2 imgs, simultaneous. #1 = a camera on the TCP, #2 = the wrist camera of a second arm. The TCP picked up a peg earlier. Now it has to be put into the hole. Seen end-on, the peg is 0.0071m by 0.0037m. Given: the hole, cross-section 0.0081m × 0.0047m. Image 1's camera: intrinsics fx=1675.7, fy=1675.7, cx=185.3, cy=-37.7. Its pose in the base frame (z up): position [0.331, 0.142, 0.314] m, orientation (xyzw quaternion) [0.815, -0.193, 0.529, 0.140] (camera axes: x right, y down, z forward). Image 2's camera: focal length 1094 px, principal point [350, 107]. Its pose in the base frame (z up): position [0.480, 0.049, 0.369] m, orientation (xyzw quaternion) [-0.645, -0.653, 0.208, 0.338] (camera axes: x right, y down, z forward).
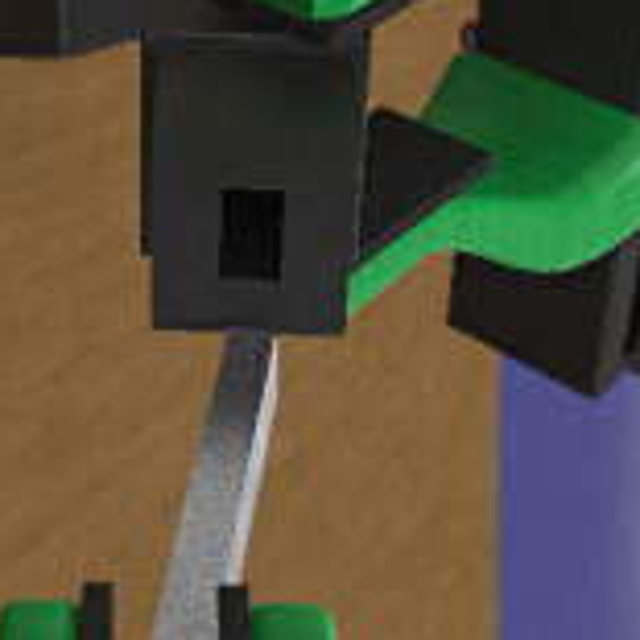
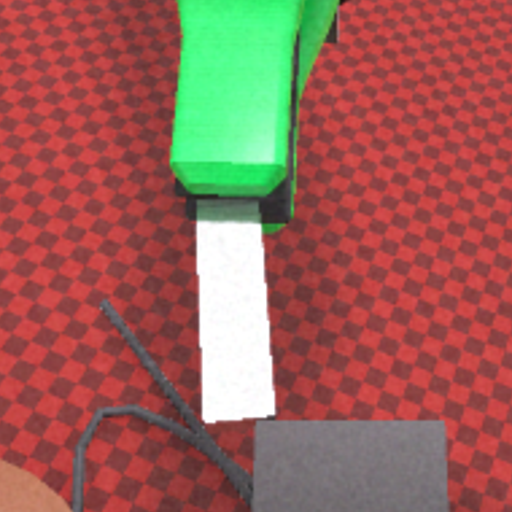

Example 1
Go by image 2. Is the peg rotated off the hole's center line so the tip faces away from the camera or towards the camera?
Towards
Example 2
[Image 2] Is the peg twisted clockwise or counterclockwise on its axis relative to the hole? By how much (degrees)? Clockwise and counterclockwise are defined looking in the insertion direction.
1.4° counterclockwise
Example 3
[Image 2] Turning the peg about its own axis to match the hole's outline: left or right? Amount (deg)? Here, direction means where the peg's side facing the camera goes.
1.4° left
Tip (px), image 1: [252, 362]
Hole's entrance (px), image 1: [251, 234]
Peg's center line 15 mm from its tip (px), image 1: [217, 521]
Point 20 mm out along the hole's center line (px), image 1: [250, 421]
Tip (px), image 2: [240, 424]
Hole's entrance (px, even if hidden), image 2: [350, 433]
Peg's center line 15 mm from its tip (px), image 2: [233, 291]
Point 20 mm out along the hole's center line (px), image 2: [350, 247]
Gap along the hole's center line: 1 mm
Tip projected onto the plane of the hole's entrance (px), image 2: [240, 432]
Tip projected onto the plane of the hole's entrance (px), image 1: [252, 355]
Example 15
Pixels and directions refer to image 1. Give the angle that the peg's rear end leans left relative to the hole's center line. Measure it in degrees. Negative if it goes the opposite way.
+9.2
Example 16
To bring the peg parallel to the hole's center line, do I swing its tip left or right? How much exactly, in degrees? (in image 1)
9.2° left
